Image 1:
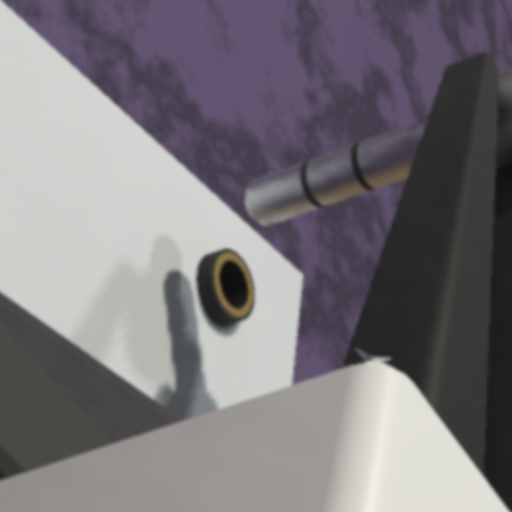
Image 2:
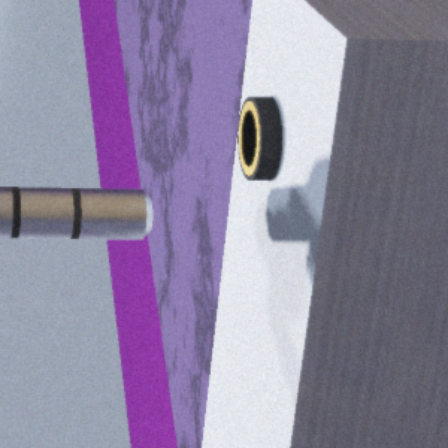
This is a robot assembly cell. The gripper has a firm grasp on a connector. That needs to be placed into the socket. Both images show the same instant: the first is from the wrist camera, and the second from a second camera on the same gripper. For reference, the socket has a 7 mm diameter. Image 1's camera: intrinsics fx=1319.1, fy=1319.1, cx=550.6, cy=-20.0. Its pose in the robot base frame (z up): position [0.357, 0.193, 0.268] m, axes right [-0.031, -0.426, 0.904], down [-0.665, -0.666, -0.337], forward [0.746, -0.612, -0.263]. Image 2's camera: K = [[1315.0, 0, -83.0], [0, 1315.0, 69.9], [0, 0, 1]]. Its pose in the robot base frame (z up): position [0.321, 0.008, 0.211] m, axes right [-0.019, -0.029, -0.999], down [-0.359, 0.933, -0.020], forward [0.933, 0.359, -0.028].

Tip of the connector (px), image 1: (254, 204)
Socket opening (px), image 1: (233, 284)
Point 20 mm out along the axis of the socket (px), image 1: (359, 243)
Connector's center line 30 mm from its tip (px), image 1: (456, 134)
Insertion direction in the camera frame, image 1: [-0.90, 0.34, 0.26]
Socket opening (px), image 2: (249, 138)
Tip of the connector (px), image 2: (149, 214)
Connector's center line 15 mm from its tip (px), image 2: (30, 212)
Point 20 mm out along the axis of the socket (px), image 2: (85, 135)
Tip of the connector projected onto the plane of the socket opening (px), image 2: (234, 216)
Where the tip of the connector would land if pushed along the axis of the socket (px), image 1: (186, 228)
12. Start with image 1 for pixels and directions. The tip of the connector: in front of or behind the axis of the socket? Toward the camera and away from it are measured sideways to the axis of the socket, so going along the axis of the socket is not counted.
In front
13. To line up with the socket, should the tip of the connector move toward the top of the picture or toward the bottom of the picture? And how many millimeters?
Down, 9.3 mm
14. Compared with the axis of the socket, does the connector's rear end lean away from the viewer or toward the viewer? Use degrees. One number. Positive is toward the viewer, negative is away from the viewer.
0
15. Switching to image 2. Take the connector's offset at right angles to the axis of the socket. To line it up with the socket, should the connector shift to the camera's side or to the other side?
the camera's side
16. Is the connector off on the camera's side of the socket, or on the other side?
the other side
